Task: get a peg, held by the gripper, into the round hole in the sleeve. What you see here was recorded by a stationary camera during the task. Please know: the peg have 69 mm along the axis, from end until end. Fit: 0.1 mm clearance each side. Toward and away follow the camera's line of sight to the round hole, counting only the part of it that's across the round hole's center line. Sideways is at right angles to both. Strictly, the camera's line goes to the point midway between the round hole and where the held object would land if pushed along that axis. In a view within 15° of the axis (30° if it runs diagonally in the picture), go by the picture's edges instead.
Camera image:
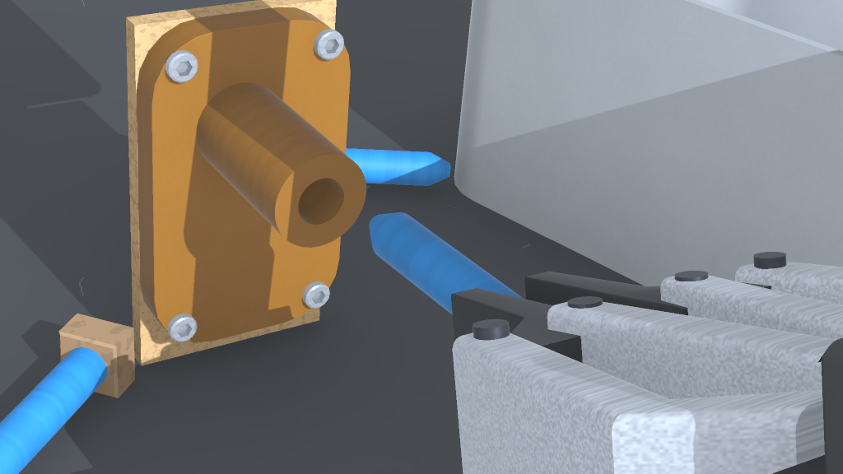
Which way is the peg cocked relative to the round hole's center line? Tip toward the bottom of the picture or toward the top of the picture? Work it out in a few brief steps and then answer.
Tip at (377, 223)
20 mm back along its center line: (442, 272)
If it were straight, that would be at (440, 279)
The difference has a component of 6.6 px toward the top of the picture
At about 6.22 px/mm, that's 6.6 / 6.22 = 1.1 mm
Its rear end leans asin(1.1 / 20) = 3° that way, so its tip points toward the bottom of the picture
Final answer: Down
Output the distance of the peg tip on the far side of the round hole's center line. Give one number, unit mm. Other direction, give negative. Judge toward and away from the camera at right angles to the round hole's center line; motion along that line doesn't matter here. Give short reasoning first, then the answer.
Tip at (377, 223), round hole at (321, 201)
Gap along the axis ≈ 7.9 mm
Pushed straight in, it lands at (355, 203)
Its miss has a component of 26.4 px to the far side
Scale that way ≈ 4.4 px/mm
Offset = 26.4 / 4.4 = 6.0 mm
Final answer: 6.0
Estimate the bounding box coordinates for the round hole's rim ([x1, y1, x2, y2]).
[298, 178, 344, 224]
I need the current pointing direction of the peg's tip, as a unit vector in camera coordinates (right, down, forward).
[-0.54, -0.40, 0.74]
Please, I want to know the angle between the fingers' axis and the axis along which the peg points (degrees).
18°
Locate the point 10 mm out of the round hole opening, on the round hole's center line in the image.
(349, 227)
